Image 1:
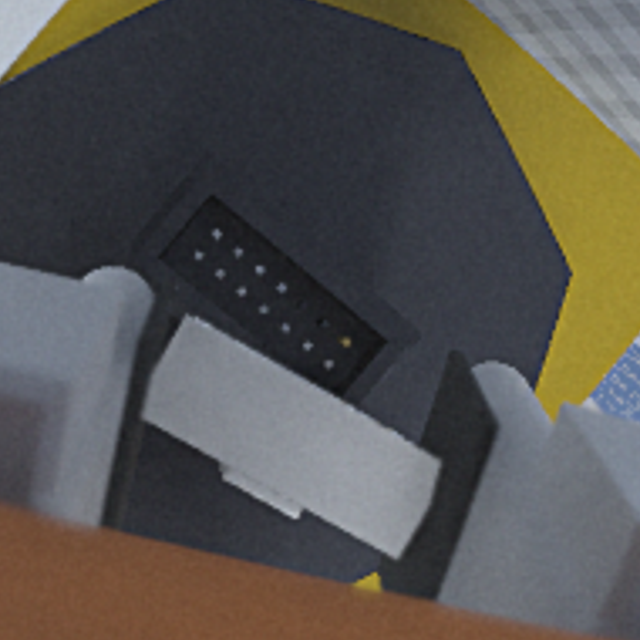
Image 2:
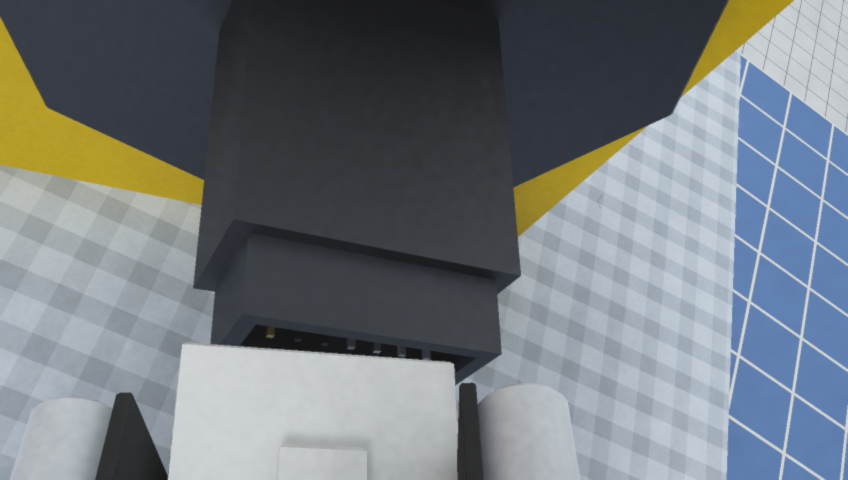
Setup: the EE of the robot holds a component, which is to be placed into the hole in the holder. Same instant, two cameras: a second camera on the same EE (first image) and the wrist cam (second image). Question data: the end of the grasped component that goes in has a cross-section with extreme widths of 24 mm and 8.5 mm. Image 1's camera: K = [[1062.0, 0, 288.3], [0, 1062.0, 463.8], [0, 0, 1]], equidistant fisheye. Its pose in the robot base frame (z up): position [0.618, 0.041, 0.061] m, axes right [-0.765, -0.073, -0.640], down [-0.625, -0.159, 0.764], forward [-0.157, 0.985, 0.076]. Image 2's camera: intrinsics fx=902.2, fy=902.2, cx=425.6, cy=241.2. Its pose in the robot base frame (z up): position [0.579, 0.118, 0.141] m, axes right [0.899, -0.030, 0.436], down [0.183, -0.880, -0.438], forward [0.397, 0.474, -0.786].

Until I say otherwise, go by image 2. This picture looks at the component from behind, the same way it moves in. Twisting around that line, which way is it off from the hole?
Counterclockwise.
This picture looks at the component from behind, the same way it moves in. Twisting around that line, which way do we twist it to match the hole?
Clockwise.
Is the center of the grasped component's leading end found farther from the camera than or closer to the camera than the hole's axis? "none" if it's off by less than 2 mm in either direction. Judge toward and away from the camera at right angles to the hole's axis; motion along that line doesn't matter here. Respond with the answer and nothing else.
Closer
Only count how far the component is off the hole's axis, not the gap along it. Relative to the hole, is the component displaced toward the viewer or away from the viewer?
Toward the viewer
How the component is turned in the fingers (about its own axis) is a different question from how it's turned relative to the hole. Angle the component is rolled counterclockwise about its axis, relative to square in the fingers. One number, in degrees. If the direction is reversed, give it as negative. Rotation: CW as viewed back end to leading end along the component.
-16
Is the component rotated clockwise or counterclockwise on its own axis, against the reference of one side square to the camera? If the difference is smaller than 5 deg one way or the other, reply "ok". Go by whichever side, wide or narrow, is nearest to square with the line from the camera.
Clockwise
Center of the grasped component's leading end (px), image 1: (279, 413)
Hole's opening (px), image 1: (274, 298)
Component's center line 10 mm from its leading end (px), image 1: (286, 426)
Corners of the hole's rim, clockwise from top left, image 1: (211, 192), (388, 341), (335, 404), (157, 257)
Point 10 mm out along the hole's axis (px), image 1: (280, 299)
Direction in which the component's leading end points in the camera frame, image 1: [-0.07, -0.16, 0.98]
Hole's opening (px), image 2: (356, 356)
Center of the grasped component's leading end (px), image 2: (315, 368)
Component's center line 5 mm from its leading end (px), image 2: (313, 421)
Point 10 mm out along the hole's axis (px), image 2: (355, 450)
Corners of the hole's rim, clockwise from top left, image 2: (256, 324), (477, 357), (440, 383), (231, 355)
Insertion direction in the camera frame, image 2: [-0.03, -0.88, 0.47]
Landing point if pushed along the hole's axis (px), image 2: (316, 314)
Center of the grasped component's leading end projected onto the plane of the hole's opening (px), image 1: (275, 408)
